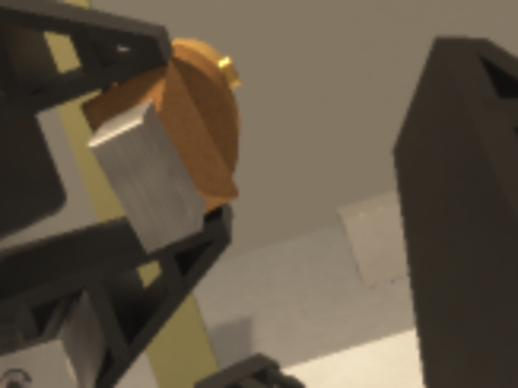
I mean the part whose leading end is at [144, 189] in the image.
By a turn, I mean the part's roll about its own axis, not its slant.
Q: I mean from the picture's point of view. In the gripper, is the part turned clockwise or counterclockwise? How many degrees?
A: counterclockwise, 7°
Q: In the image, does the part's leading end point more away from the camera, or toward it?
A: toward
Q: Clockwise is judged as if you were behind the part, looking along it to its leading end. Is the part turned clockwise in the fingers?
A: yes
